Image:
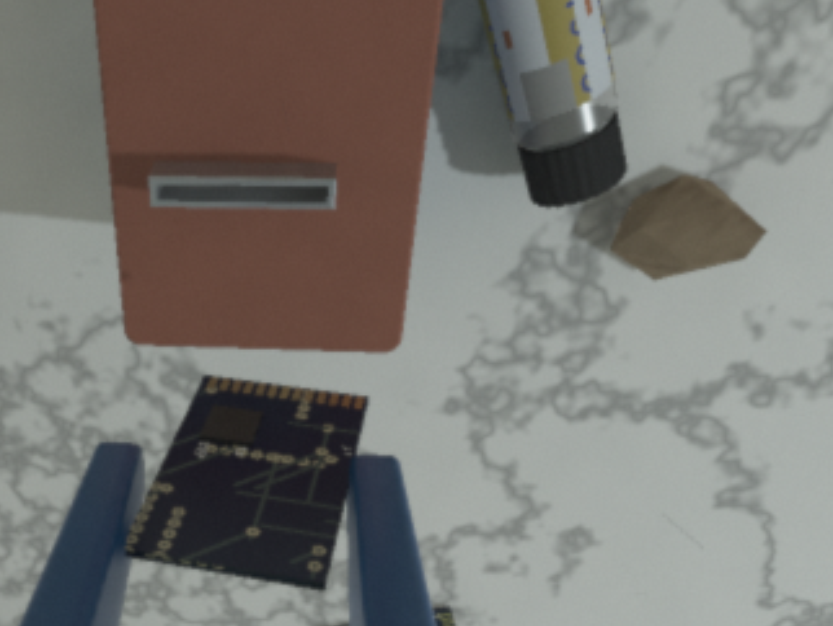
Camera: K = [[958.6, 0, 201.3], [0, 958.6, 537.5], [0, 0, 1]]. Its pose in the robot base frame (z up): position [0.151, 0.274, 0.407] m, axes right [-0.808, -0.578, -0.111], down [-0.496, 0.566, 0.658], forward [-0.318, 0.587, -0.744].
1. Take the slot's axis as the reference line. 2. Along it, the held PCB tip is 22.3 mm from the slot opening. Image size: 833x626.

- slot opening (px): [241, 193]
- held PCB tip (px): [285, 388]
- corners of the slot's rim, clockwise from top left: [156, 184], [328, 186], [327, 203], [157, 200]
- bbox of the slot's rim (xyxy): [156, 184, 328, 203]
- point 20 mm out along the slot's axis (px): [230, 245]
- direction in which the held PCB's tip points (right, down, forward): [0.25, -0.64, 0.72]
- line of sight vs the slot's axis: 22.1°
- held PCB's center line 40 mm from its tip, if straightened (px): [271, 552]
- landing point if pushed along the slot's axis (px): [291, 322]
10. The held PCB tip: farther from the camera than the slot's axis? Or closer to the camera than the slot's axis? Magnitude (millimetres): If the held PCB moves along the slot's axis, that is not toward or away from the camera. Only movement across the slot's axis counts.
farther, 22.2 mm
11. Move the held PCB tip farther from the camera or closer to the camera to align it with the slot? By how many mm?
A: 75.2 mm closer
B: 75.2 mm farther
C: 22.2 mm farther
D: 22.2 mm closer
D
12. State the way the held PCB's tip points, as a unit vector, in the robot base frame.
[-0.11, -0.09, -0.99]
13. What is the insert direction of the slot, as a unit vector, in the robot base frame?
[0.00, 0.00, -1.00]
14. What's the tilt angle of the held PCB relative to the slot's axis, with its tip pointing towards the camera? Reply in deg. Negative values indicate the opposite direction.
1.0
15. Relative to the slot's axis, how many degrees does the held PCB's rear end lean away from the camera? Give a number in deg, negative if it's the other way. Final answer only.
1.0
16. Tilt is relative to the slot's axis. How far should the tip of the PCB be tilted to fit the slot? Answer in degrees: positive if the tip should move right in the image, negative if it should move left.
-8.1°
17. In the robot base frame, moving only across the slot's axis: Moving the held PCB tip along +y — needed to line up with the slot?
no
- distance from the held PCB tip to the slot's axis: 25.0 mm
